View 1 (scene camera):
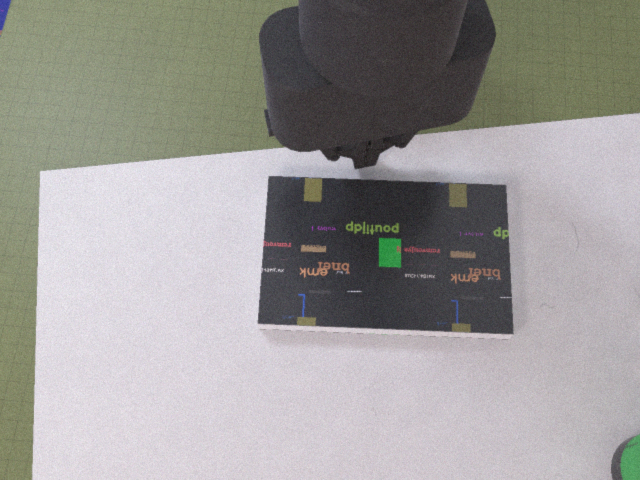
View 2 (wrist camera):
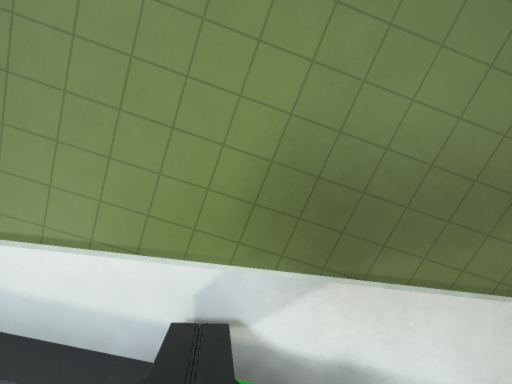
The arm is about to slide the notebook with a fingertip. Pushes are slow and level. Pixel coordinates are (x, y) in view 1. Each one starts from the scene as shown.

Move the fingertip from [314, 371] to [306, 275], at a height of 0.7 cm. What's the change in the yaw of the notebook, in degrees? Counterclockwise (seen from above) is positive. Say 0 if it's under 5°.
-21

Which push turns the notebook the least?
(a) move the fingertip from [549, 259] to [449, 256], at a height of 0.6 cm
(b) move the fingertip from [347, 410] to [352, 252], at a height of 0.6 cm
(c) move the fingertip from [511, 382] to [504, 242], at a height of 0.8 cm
(a)

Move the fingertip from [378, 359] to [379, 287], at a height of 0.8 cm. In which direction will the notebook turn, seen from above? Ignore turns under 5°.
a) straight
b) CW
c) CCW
a

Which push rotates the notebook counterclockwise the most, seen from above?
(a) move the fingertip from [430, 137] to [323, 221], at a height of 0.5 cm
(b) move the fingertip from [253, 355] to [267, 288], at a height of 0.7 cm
(a)
